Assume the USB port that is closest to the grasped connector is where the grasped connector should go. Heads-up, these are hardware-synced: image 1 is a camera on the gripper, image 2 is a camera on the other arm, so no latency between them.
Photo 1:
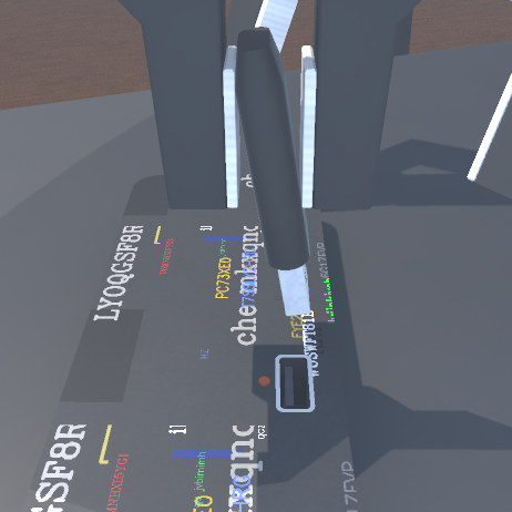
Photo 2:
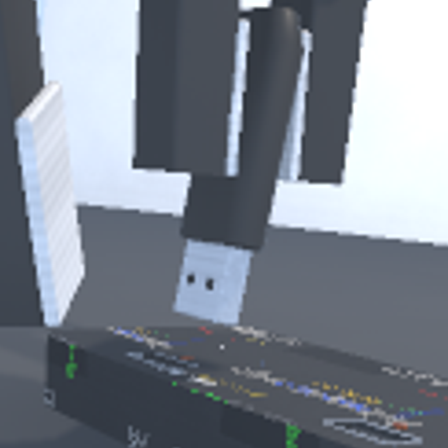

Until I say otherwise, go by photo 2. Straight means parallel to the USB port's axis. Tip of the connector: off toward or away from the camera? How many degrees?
Toward, 5°
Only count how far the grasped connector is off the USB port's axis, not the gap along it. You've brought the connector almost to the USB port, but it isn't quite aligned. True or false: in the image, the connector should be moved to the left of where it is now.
True
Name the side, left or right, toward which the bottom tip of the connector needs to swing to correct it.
right
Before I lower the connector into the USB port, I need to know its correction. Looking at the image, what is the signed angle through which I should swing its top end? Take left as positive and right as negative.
7°
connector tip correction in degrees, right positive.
7
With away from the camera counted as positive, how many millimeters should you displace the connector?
11.4 mm
